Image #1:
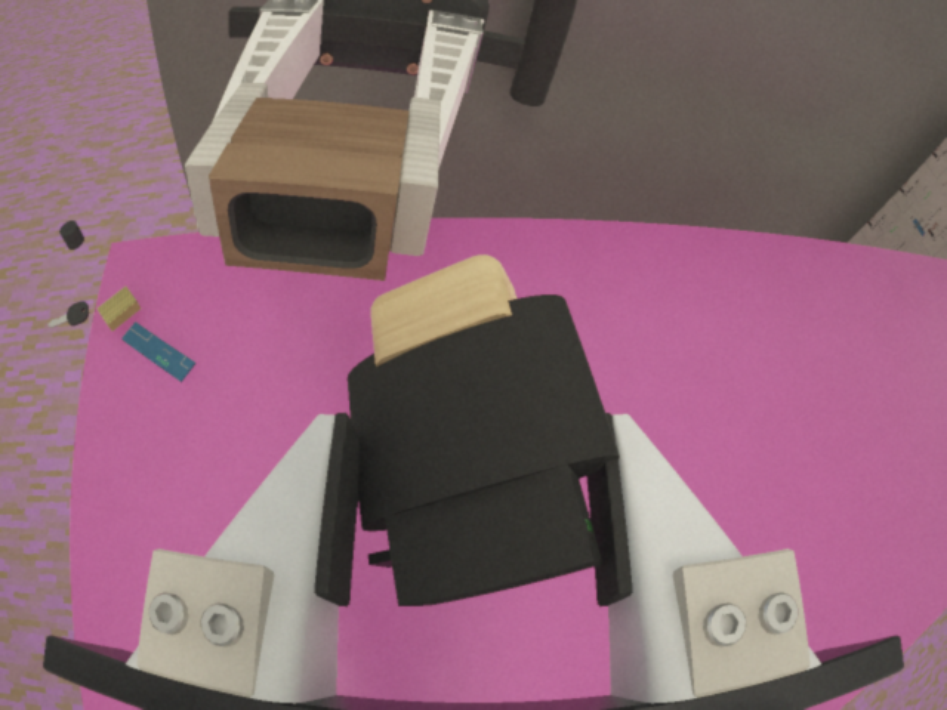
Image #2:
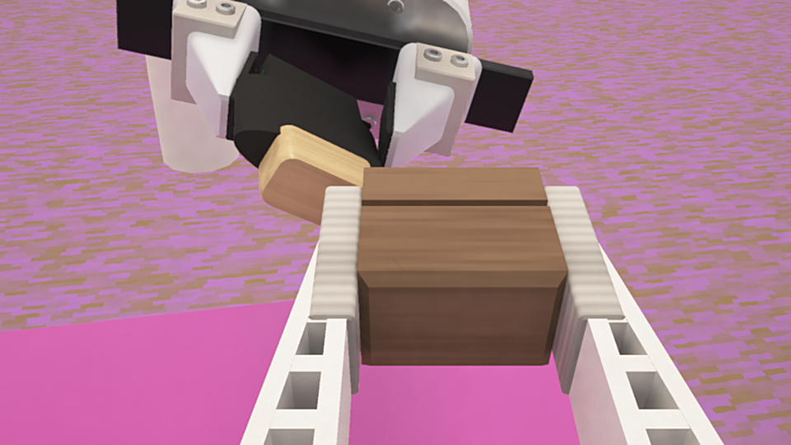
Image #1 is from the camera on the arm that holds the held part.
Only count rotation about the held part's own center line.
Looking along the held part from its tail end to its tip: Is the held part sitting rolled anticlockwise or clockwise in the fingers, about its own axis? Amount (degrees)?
21° anticlockwise
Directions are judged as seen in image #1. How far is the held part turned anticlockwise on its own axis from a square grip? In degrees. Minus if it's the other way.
21
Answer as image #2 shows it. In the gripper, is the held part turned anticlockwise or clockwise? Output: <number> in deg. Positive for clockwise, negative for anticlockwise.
21
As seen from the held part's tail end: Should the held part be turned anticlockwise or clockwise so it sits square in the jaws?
Clockwise
